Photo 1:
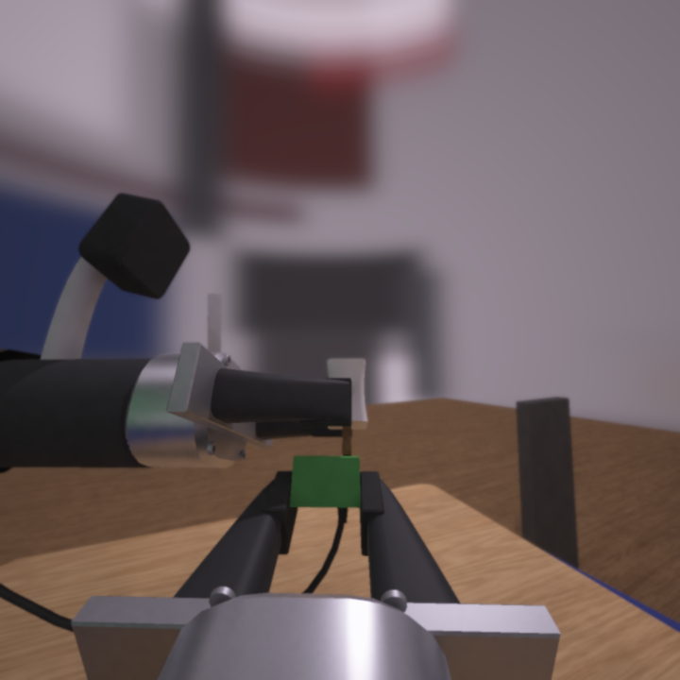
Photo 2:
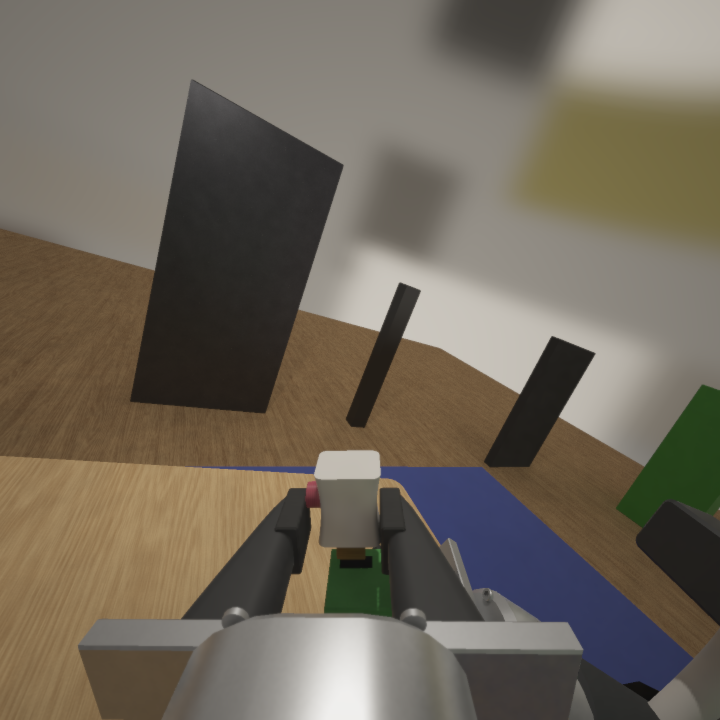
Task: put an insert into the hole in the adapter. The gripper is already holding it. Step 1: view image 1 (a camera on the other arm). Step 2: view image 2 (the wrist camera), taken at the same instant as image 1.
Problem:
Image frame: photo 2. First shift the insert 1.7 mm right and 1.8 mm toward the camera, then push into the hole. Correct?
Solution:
Yes. It's already straight, so go ahead.
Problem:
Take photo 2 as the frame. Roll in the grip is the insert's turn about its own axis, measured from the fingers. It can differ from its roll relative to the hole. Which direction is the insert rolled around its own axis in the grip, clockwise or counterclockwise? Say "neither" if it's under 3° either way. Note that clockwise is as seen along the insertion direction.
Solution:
neither
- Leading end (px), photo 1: (347, 455)
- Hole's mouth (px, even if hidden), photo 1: (342, 458)
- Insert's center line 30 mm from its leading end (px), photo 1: (346, 383)
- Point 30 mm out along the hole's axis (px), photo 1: (343, 385)
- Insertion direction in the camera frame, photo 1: [-0.01, 0.91, -0.42]
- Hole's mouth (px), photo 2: (356, 562)
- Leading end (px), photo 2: (351, 555)
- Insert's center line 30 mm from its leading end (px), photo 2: (349, 484)
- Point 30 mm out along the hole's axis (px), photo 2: (354, 490)
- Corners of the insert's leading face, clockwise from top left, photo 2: (338, 551), (364, 551), (364, 559), (337, 559)
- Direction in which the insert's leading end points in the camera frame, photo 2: [0.02, 0.97, 0.26]
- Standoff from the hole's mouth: 1.3 mm
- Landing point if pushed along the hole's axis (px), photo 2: (351, 558)
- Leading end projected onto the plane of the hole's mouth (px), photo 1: (347, 459)
